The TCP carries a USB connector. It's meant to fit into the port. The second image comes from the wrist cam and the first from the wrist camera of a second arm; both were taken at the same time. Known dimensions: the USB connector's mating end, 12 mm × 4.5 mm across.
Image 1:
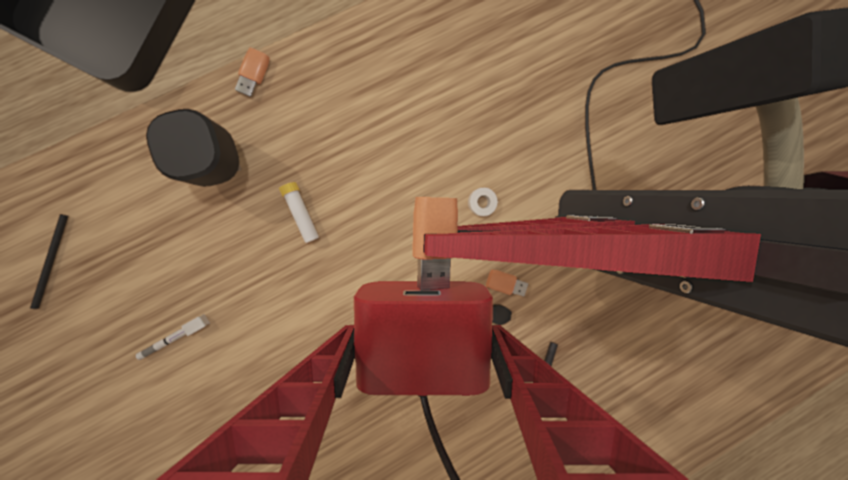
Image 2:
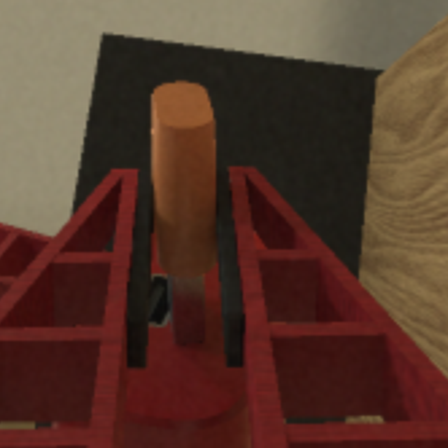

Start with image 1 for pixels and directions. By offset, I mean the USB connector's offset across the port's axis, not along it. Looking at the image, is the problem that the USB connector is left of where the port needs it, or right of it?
It's right of it.

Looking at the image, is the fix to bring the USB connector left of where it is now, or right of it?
The fix is to bring it left.

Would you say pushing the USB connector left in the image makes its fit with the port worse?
No

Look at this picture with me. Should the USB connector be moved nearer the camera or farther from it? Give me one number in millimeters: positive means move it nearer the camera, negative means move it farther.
+5 mm

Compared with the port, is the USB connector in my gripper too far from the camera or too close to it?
It's too far from the camera.

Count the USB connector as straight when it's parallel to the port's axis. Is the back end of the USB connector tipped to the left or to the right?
right
